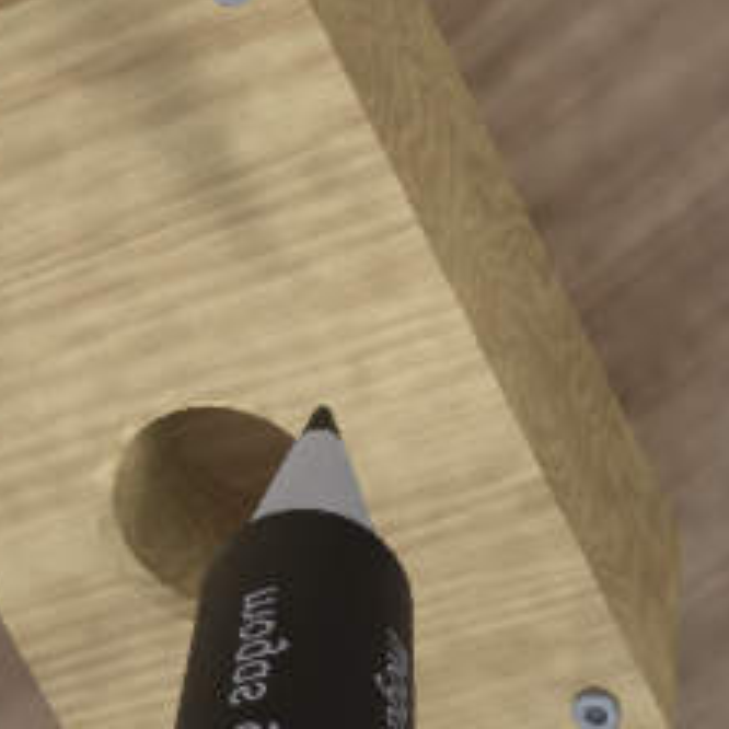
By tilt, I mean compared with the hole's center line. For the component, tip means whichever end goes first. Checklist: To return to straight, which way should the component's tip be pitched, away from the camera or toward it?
The tip should be pitched 9° toward the camera.
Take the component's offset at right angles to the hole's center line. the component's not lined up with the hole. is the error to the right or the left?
to the right
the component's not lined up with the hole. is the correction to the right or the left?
to the left
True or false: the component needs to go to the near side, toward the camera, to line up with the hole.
False
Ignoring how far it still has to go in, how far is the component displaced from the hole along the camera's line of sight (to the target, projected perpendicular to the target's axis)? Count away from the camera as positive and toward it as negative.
-21.5 mm
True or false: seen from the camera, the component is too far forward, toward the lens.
True
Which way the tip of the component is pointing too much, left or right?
It points too much to the left.
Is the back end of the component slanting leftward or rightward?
It slants rightward.
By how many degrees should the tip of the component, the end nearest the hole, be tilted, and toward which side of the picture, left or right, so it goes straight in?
6° to the right
